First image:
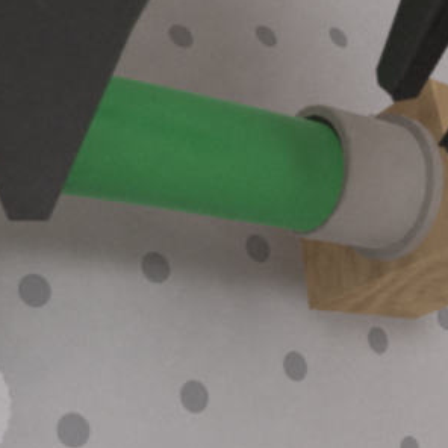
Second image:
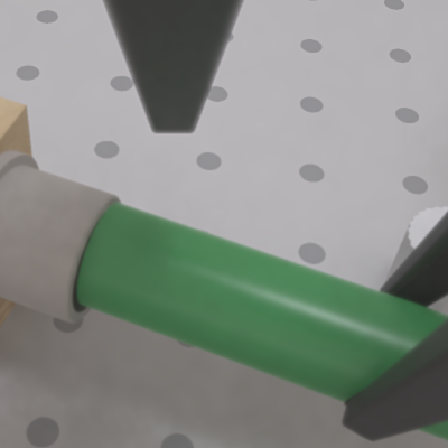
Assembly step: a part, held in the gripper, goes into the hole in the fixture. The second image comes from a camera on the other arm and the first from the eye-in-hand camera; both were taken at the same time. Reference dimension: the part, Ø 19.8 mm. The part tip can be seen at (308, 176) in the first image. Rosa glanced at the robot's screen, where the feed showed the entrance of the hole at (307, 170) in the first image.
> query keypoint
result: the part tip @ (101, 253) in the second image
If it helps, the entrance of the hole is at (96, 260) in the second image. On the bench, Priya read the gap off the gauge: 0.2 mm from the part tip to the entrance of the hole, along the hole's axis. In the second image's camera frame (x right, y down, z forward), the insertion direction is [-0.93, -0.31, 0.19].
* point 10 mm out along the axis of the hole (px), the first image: (262, 160)
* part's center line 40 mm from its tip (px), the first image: (105, 137)
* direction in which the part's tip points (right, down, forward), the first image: [0.95, 0.09, 0.31]
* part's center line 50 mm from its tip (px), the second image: (368, 349)
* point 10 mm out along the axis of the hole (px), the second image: (147, 277)
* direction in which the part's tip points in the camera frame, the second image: [-0.93, -0.32, 0.20]
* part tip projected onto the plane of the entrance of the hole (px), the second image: (100, 253)
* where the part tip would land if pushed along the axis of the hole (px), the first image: (309, 176)

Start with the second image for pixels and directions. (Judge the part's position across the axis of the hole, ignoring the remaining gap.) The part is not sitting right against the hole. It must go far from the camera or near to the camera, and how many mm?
Near to the camera, by 1 mm.

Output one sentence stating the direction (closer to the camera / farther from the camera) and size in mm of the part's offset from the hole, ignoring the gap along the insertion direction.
The part is 1 mm farther from the camera.
